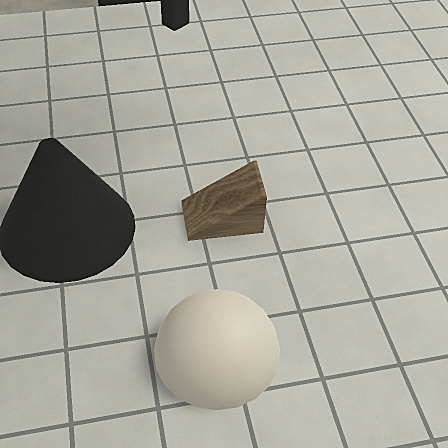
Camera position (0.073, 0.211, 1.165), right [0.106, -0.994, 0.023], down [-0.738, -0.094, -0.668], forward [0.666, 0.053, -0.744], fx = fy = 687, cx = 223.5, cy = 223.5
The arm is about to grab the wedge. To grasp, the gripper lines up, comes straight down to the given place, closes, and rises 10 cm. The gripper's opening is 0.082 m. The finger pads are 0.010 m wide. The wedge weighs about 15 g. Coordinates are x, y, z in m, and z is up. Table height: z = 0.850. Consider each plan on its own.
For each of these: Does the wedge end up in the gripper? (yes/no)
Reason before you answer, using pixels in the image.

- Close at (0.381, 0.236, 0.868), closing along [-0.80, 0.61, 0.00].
Open fingertips: (177, 206) and (268, 141)
Their height above the table: 0.018 m
Way in: clear.
The fingers overlap it by 0.003 m from their tips.
They meet a corner or a slope.
That's too steep for friction to hold.
Answer: no

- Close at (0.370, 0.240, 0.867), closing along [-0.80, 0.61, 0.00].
Open fingertips: (168, 221) and (260, 153)
Their height above the table: 0.017 m
Way in: clear.
The fingers overlap it by 0.008 m from their tips.
They meet a corner or a slope.
That's too steep for friction to hold.
Answer: no
